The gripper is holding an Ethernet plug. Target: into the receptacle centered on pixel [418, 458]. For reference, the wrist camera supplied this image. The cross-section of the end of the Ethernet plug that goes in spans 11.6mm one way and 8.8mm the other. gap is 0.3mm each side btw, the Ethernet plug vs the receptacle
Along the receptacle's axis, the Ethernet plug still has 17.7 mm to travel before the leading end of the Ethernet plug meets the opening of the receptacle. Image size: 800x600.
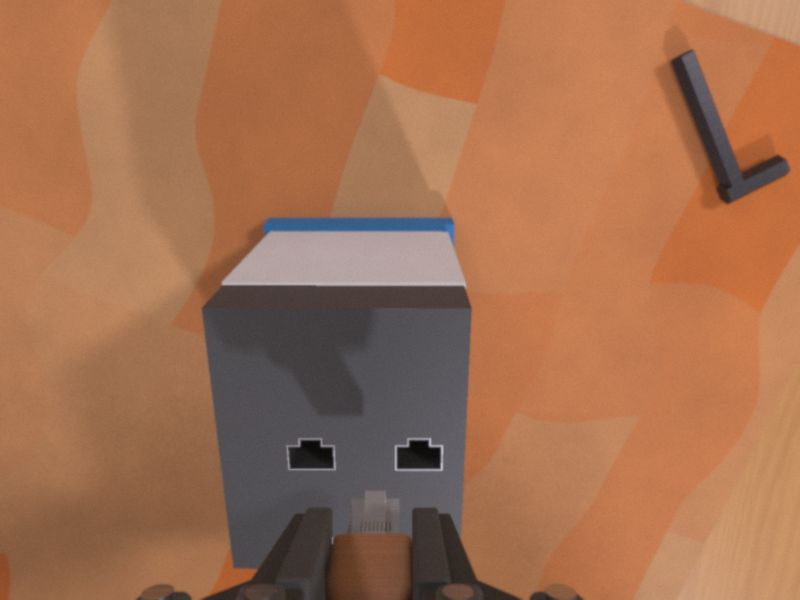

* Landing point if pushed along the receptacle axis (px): [378, 465]
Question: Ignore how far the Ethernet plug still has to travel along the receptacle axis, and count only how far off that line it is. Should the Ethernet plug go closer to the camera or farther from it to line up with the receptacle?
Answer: Closer
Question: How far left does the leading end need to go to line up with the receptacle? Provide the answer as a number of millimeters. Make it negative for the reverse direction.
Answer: -11
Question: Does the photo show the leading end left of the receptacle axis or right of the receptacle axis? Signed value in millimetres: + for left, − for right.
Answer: 11
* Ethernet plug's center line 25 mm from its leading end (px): [370, 589]
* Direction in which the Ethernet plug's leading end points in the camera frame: [0.00, -0.31, 0.95]
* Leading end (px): [375, 508]
